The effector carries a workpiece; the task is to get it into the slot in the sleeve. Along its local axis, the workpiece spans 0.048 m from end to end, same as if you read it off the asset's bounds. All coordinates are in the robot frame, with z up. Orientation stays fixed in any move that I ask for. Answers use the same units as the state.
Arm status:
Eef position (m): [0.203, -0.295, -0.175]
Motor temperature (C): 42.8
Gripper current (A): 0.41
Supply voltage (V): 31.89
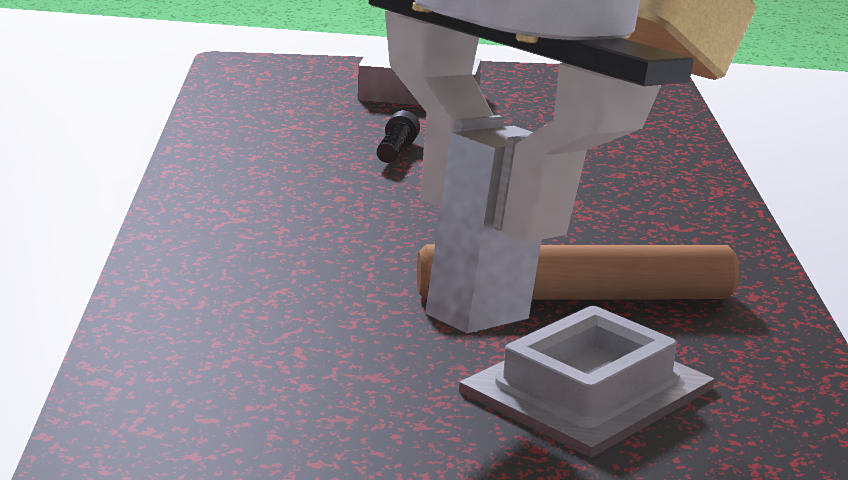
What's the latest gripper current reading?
0.41 A

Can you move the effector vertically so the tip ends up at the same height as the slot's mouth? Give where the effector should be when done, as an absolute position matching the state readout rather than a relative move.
[0.203, -0.295, -0.184]
